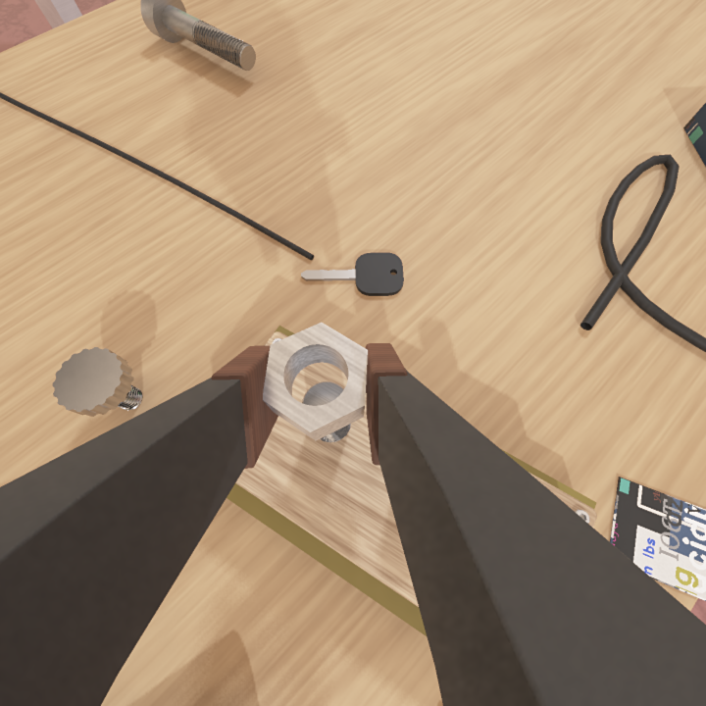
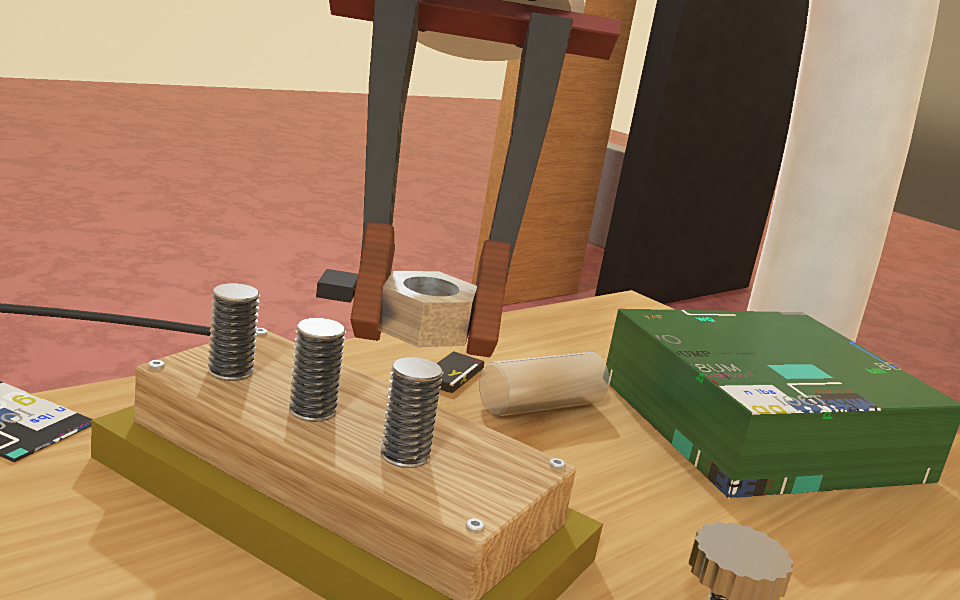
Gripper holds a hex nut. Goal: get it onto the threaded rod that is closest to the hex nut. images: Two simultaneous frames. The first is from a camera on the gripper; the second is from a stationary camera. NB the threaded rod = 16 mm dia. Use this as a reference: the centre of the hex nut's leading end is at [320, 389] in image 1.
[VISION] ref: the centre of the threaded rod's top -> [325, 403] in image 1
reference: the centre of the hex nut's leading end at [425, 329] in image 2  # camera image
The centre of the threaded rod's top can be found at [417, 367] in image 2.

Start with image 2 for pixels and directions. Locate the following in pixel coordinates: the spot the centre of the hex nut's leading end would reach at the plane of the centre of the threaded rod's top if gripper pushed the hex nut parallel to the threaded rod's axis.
[419, 369]

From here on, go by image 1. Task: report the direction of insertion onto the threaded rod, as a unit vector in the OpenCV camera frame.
[0.00, 0.37, 0.93]

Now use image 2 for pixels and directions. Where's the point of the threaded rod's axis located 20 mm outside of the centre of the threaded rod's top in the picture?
[426, 305]

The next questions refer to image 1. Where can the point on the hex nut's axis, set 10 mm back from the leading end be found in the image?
[317, 378]

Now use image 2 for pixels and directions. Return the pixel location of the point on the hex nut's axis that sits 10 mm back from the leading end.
[429, 297]

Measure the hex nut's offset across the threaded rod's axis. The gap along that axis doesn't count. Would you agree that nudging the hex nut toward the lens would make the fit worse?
Yes

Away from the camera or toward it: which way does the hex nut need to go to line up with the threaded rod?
away

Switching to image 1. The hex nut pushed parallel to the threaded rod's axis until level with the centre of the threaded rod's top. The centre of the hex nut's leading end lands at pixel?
[324, 400]

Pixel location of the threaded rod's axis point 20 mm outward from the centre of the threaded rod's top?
[320, 385]

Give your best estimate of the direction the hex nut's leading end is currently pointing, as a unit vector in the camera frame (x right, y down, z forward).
[0.00, 0.37, 0.93]

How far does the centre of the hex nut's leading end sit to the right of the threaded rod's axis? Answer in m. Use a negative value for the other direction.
-0.0003
